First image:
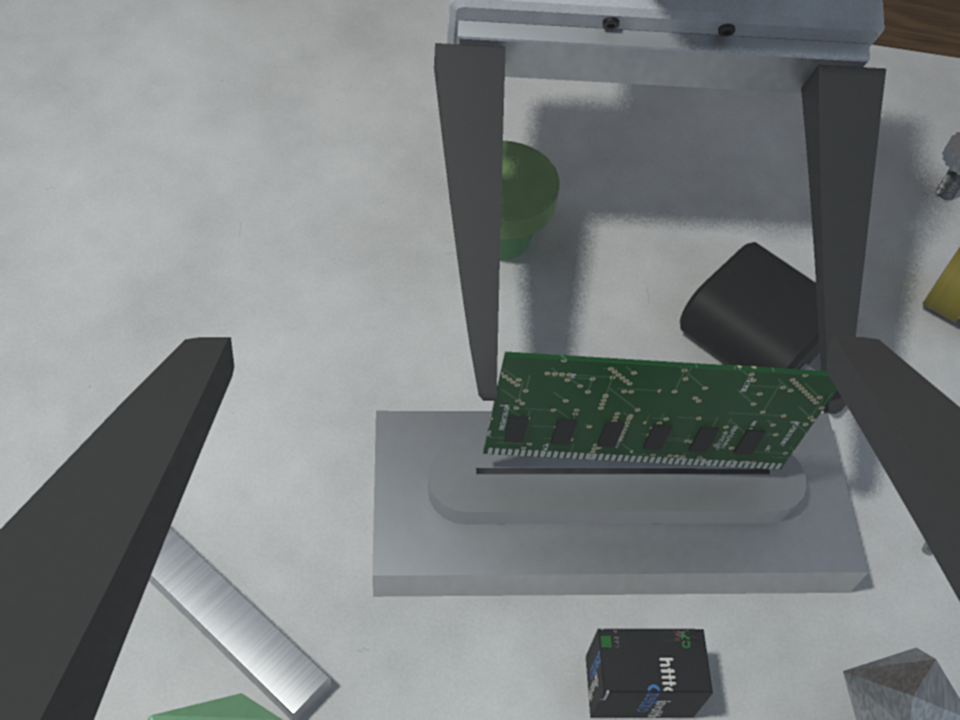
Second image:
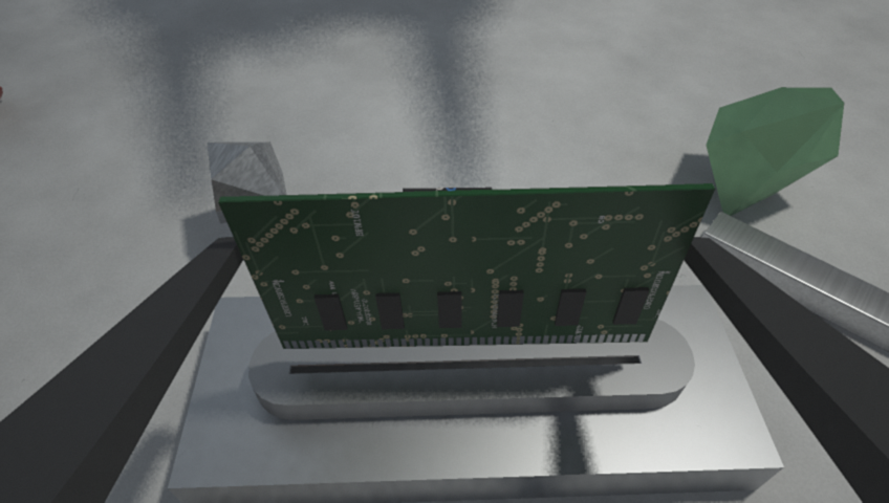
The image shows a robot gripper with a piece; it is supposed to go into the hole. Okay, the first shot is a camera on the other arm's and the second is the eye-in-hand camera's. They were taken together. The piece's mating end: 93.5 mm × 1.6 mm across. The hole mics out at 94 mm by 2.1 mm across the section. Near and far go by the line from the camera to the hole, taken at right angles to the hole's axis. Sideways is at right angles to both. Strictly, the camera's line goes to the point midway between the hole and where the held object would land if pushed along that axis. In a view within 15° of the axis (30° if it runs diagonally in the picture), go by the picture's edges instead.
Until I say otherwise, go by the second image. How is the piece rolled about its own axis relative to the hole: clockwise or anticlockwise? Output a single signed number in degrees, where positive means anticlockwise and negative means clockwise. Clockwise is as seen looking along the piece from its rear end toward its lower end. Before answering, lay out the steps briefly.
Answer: Across its lower end, its midline runs from (293, 346) to (637, 339)
Matched to the hole, that would run from (292, 351) to (635, 334)
So it's rolled about 2° clockwise
Final answer: -2
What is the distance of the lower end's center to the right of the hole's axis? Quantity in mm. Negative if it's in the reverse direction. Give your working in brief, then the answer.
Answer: Lower end at (463, 343), hole at (466, 364)
Gap along the axis ≈ 9.0 mm
Pushed straight in, it lands at (462, 361)
Its miss has a component of 4.2 px to the left
Scale that way ≈ 3.72 px/mm
Offset = 4.2 / 3.72 = 1.1 mm
Final answer: -1.1
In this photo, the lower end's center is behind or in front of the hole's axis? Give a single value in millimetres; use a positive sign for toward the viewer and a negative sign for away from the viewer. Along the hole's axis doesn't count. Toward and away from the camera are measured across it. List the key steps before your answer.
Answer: The second image: lower end at (463, 343), hole at (466, 364)
The first image: lower end at (633, 459), hole at (624, 470)
Let g be the gap along the axis, d the offset away from the second image's camera, and s the offset to the right in the second image
s ≈ -1.1 mm
In the second image it looks 5.2 mm out along the axis: 0.5 g + 0.87 d + 0.01 s = 5.2
In the first image it looks 4.1 mm out along the axis: 0.51 g - 0.83 d - 0.24 s = 4.1
Solving: g = 8.9 mm, d = 0.9 mm
Final answer: -0.9
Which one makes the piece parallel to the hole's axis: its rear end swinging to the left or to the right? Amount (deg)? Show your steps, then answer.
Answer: Lower end at (463, 343)
50 mm back along its center line: (463, 204)
If it were straight, that would be at (474, 204)
The difference has a component of 10.5 px to the left
At about 5.19 px/mm, that's 10.5 / 5.19 = 2.0 mm
Its rear end leans asin(2.0 / 50) = 2° that way, so its lower end points to the right
Final answer: right, 2°
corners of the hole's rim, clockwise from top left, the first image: (482, 467), (763, 467), (764, 473), (482, 473)
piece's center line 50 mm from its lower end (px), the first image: (674, 370)
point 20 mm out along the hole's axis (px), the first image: (636, 439)
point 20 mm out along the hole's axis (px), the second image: (469, 322)
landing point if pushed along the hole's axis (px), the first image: (628, 473)
